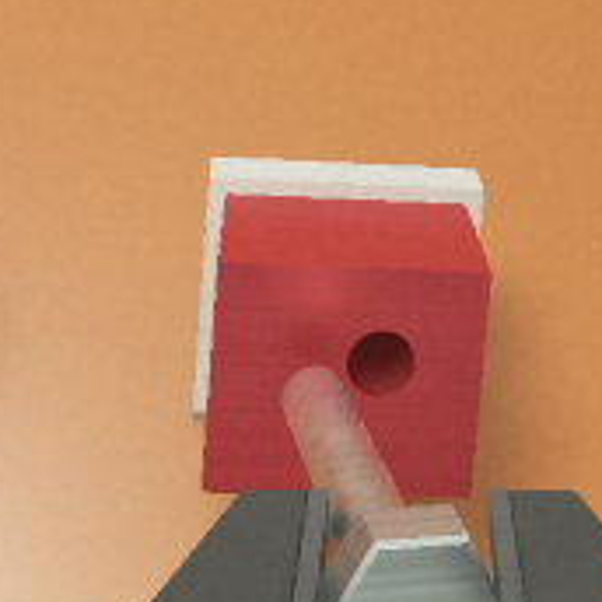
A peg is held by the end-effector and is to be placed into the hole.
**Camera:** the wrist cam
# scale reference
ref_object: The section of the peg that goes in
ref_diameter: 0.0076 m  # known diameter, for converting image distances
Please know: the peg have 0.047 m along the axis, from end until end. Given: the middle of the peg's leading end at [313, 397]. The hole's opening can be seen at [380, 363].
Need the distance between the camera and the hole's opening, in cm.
17.9 cm
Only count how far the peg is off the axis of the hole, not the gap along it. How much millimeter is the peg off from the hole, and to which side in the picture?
8.8 mm to the left
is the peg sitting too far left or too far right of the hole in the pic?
too far left
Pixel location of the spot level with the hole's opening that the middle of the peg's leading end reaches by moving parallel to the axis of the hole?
[311, 367]
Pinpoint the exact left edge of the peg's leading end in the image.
[282, 404]
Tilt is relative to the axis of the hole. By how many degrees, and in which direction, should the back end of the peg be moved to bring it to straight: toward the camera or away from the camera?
4°, away from the camera
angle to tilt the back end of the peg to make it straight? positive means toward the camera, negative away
-4°
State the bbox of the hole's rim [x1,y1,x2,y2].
[346, 331, 414, 396]
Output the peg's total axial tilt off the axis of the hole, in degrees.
11 degrees
